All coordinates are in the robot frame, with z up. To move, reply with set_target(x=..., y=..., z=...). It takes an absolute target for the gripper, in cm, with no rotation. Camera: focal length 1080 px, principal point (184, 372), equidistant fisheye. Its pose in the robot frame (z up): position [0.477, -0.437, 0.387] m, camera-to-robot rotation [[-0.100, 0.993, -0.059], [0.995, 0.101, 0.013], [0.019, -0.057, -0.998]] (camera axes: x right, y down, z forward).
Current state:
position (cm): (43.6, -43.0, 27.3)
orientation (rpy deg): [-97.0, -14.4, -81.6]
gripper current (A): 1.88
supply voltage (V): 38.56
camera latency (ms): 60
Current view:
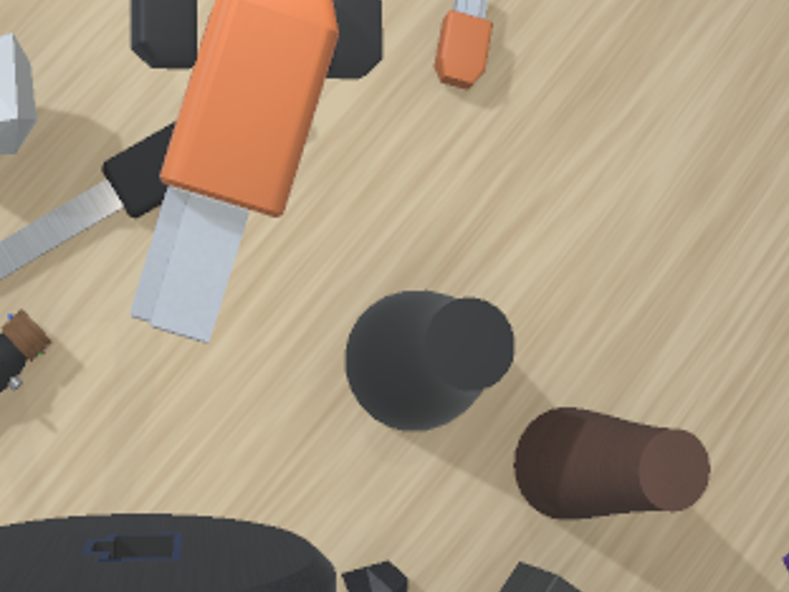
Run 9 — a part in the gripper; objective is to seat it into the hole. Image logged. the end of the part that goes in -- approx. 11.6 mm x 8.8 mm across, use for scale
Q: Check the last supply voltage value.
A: 38.56 V
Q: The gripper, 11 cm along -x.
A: set_target(x=32.6, y=-43.0, z=27.3)
